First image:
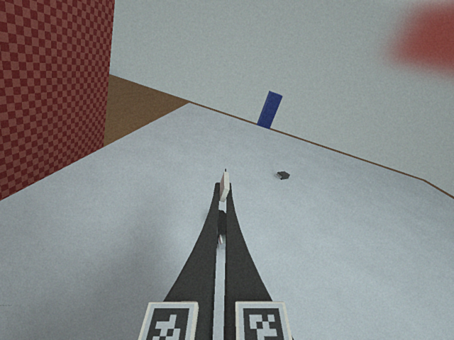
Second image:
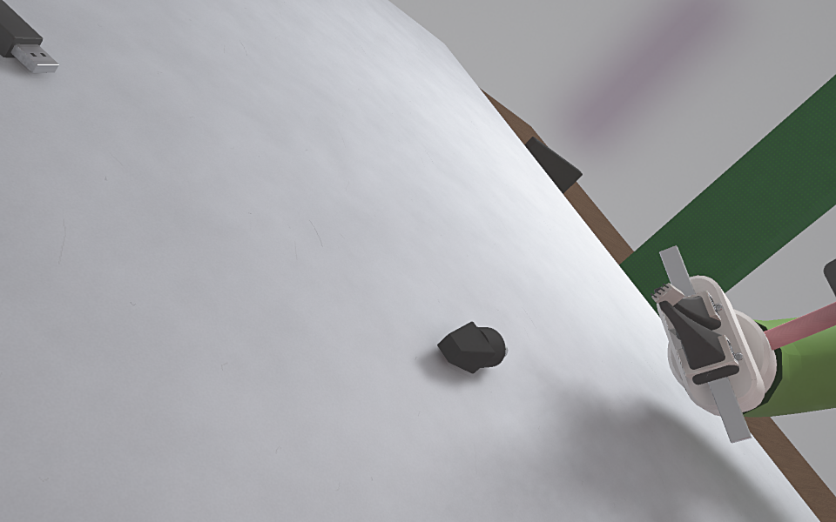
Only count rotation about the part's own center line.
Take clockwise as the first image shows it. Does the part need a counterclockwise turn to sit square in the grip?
Yes

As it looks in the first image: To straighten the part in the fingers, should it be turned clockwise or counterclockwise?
Counterclockwise

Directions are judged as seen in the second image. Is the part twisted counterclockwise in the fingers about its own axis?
Yes
